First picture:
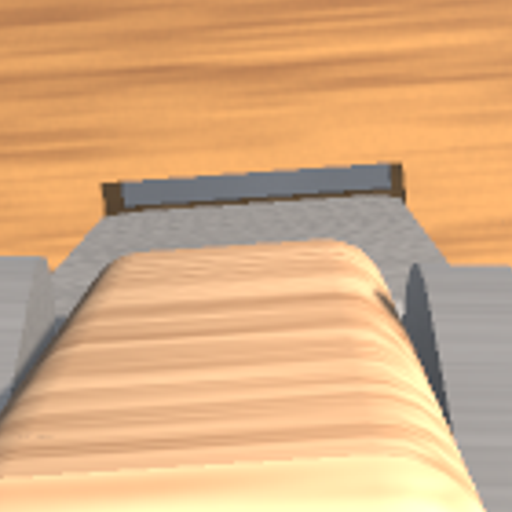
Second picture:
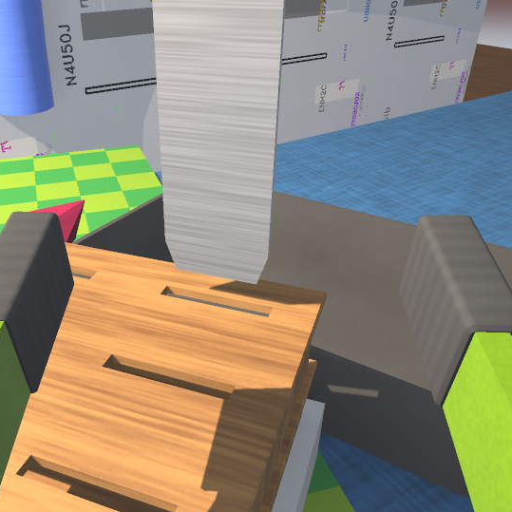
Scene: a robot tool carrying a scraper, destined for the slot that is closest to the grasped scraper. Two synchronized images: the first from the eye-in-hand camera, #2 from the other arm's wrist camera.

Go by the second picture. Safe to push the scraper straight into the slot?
Yes. It's lined up and straight, so push it straight in.
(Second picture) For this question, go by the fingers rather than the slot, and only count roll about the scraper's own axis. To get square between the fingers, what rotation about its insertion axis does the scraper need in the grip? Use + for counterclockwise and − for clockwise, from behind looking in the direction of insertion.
-5°
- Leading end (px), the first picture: [251, 208]
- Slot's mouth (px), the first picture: [252, 197]
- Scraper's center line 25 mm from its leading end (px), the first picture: [248, 238]
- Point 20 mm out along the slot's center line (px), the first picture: [249, 218]
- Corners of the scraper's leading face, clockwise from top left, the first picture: [138, 211], [364, 195], [365, 204], [139, 220]
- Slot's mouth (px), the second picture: [215, 300]
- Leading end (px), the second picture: [215, 275]
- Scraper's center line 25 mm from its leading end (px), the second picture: [216, 180]
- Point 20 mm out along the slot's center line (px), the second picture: [215, 230]
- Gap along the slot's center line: 7 mm
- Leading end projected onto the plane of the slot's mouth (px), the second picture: [215, 299]
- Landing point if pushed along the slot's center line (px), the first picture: [252, 200]
